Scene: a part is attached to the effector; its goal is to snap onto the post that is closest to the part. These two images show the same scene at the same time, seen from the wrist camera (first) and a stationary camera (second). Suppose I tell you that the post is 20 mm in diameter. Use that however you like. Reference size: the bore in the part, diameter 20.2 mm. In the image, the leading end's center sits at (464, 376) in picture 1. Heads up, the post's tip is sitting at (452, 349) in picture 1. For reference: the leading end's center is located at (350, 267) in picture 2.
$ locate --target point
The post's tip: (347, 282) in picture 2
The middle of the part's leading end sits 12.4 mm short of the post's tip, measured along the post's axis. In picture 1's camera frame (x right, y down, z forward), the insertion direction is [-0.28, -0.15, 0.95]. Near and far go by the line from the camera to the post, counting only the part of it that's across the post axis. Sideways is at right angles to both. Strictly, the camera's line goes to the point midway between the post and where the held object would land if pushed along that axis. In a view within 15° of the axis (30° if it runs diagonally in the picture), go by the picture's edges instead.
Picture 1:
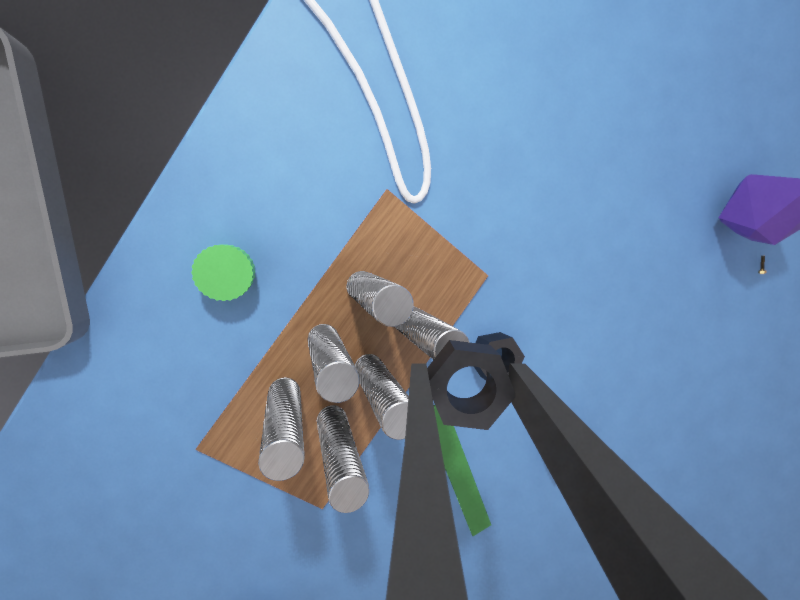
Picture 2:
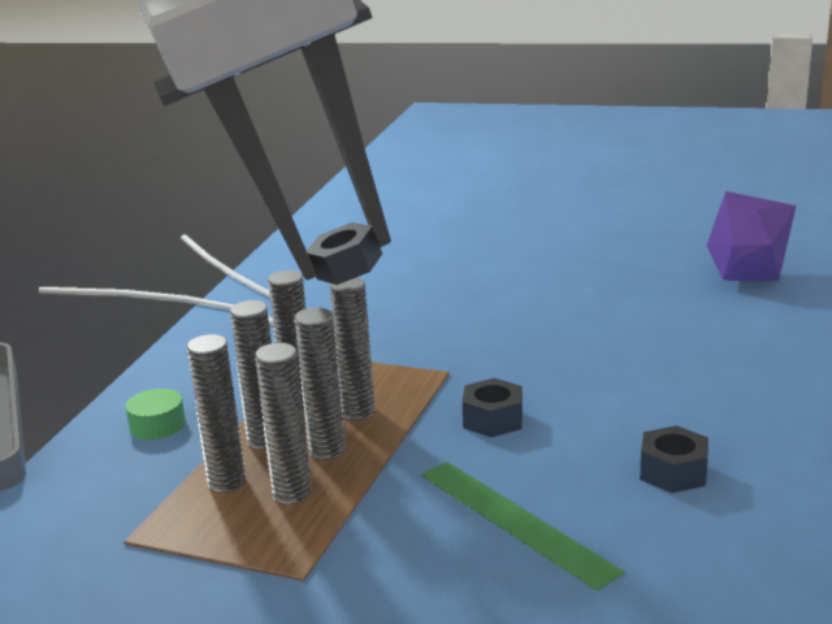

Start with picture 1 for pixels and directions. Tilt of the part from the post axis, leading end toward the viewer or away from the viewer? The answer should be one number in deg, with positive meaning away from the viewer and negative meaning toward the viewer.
14
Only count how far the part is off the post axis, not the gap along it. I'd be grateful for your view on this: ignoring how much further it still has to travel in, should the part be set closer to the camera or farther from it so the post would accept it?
closer
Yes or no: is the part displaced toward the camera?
No
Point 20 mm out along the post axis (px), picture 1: (472, 362)
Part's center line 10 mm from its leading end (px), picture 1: (468, 384)
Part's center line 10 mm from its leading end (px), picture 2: (343, 250)
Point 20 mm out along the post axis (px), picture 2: (344, 247)
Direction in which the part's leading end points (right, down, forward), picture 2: [0.33, 0.84, 0.44]
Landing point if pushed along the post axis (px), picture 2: (352, 288)
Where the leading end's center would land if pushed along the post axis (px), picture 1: (453, 367)
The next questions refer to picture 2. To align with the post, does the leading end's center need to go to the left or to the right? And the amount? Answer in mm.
2.3 mm left
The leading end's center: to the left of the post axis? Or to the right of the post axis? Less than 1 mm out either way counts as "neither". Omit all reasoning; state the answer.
Right
